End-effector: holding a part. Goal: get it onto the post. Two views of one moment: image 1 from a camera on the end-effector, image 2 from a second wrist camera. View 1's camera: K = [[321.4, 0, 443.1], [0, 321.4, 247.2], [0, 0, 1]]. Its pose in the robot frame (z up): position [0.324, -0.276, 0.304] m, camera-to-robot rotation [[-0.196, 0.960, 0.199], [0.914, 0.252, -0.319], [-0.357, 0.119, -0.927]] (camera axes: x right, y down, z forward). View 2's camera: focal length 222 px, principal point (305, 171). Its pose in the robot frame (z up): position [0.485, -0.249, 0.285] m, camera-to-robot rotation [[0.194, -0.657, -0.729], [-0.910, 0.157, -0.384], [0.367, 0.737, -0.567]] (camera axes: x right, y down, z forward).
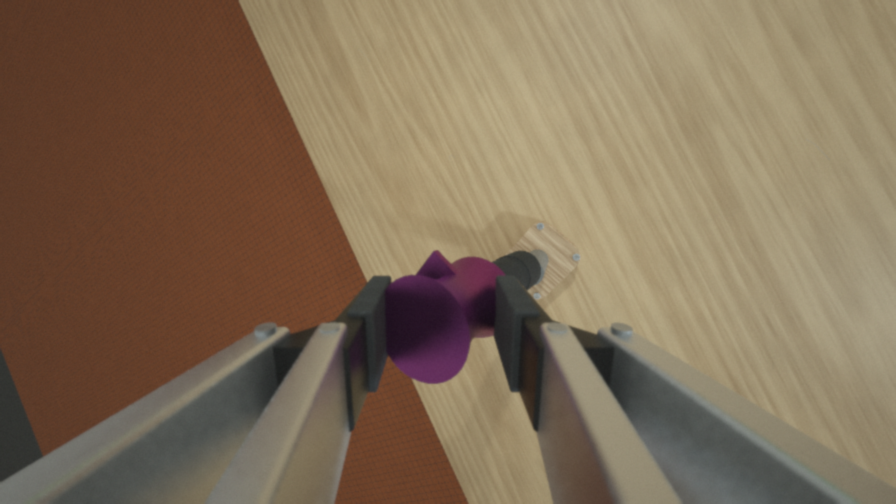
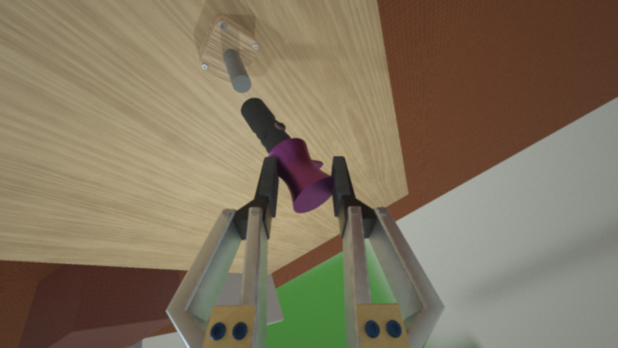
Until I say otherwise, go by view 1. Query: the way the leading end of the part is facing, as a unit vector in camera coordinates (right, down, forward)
[0.50, -0.11, 0.86]

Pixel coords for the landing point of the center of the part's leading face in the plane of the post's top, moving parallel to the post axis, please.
(527, 261)

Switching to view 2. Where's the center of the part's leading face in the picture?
(253, 109)

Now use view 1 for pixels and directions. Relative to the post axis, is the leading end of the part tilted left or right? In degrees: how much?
Right, 9°

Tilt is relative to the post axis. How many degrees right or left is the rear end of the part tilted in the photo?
9° left.

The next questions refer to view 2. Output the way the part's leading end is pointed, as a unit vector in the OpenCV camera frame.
[-0.51, -0.68, 0.53]

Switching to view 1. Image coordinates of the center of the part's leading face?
(521, 269)

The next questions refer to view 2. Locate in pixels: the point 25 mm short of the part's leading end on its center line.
(264, 124)

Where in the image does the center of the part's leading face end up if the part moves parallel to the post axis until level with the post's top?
(245, 91)

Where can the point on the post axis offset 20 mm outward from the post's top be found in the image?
(246, 95)

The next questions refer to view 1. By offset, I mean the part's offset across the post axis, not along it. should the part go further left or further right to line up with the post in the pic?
further right

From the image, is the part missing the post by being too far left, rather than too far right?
Yes

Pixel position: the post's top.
(530, 272)

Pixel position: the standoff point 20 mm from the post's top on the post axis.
(526, 279)

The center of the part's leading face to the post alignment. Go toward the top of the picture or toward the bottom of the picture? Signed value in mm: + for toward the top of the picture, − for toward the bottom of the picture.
-7.8

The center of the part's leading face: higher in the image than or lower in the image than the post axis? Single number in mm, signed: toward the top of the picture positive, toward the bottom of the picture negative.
7.8

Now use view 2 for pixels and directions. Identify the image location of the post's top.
(242, 84)

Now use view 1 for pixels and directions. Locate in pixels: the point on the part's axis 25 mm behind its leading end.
(507, 277)
